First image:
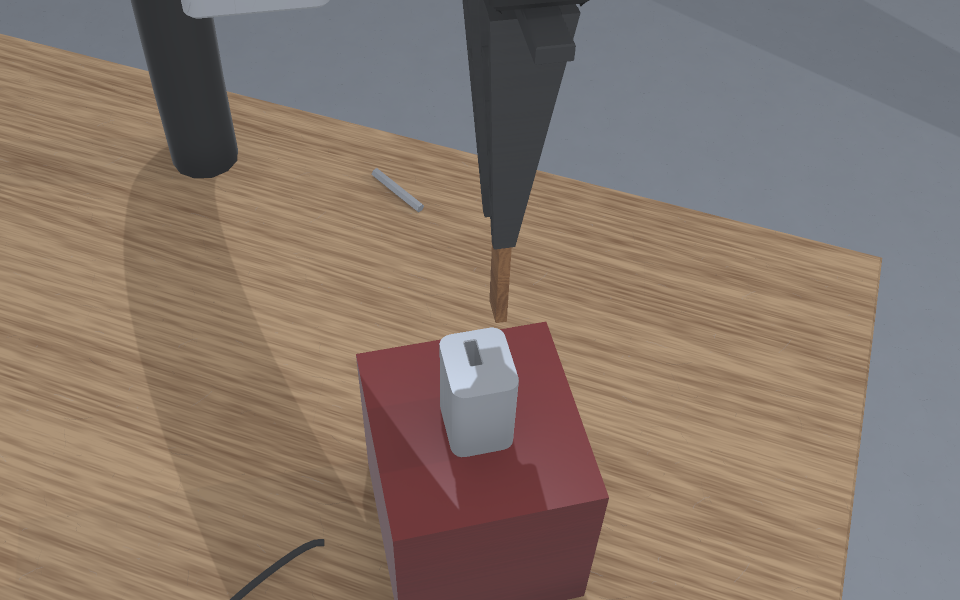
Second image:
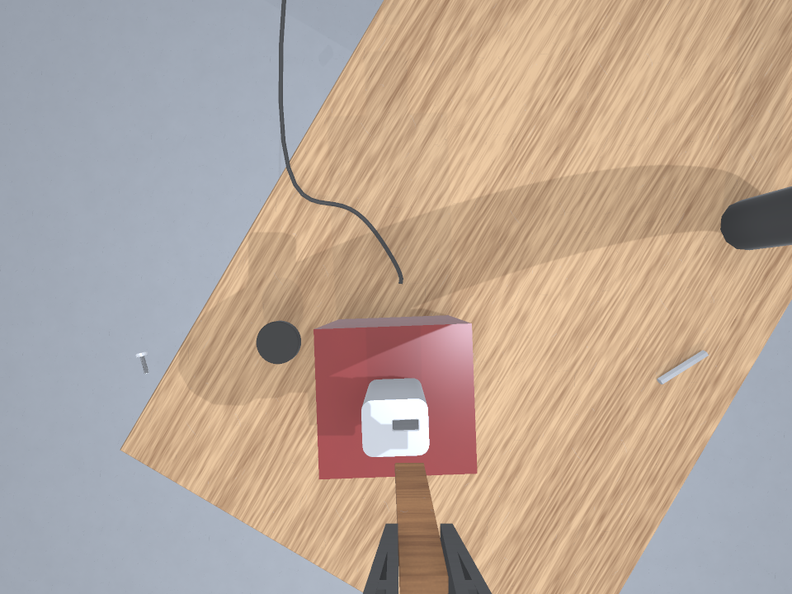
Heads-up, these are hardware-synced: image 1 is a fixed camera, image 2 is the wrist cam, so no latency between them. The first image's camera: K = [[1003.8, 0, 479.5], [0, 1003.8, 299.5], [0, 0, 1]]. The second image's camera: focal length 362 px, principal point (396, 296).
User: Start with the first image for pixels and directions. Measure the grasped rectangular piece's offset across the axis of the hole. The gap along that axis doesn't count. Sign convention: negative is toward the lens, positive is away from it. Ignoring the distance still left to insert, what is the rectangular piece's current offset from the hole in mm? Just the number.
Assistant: 3.6
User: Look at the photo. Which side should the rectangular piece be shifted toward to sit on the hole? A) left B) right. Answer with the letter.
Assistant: A
